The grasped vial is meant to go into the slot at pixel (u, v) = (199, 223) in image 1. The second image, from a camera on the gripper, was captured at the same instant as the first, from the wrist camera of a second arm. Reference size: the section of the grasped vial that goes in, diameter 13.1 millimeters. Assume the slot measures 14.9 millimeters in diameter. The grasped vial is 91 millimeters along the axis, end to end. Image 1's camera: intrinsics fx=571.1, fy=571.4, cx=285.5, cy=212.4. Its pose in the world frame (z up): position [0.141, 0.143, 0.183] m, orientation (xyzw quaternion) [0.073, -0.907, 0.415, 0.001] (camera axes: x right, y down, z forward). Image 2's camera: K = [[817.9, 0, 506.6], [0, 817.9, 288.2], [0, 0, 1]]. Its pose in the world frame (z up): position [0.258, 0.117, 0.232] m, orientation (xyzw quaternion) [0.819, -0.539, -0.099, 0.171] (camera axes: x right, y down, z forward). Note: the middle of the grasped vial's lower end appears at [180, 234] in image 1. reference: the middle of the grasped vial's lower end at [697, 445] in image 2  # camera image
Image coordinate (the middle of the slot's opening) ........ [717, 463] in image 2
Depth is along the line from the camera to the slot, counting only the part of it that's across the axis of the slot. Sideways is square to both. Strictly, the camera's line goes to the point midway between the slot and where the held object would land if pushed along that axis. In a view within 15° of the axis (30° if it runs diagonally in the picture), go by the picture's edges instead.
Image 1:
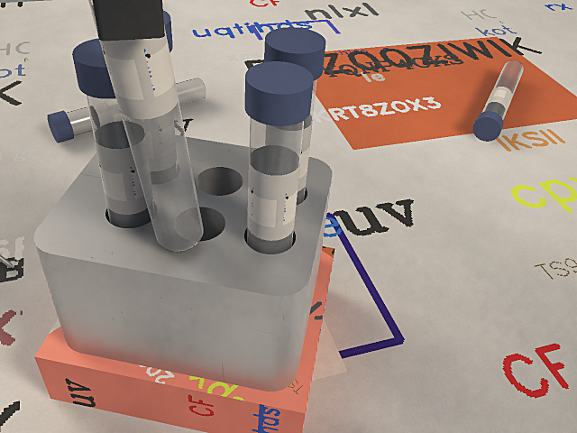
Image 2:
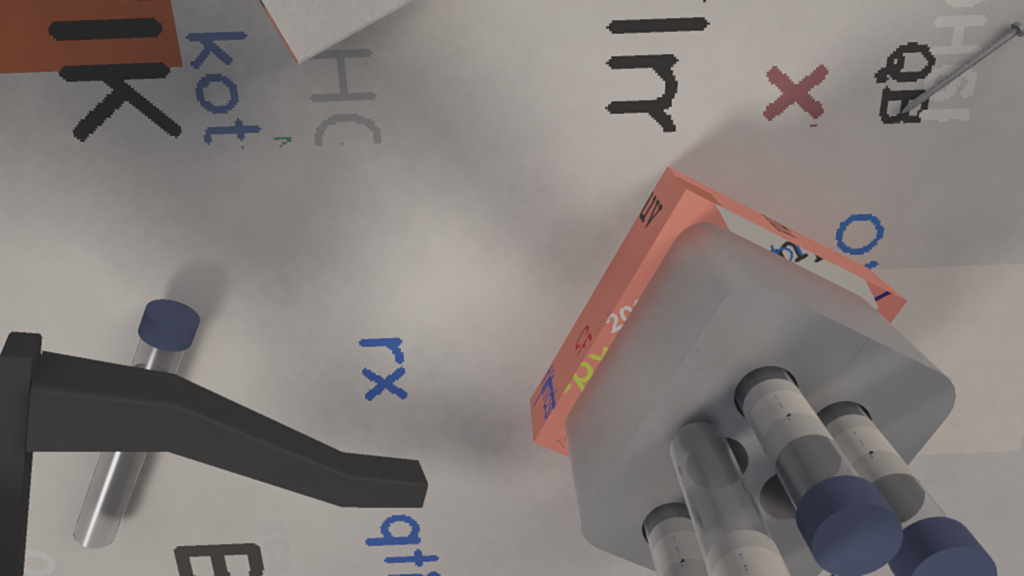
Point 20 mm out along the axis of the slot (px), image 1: [197, 168]
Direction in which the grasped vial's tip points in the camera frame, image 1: [0.03, 0.69, 0.72]
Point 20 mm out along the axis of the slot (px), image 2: [741, 517]
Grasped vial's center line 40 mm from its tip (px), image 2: [737, 546]
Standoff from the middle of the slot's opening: 2.0 mm
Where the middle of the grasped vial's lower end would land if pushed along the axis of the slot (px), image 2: [695, 440]
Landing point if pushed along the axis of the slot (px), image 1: [180, 240]
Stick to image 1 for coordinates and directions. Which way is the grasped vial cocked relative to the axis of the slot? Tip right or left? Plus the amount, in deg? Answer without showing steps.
Right, 6°
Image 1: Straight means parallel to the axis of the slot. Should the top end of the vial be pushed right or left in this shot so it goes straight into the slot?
Right.
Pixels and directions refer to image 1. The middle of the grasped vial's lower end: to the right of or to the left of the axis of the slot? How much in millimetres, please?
Left, 5.7 mm
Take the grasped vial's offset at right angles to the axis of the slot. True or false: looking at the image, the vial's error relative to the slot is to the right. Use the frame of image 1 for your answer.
False
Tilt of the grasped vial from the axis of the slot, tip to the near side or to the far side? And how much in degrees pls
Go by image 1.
Far side, 4°
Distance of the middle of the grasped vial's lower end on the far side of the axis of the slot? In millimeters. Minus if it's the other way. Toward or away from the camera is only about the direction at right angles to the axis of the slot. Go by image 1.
-6.4
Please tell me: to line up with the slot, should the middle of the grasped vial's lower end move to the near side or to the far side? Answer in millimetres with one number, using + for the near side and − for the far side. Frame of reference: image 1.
-6.4
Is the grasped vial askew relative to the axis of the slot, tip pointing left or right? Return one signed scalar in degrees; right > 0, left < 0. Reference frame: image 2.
+1
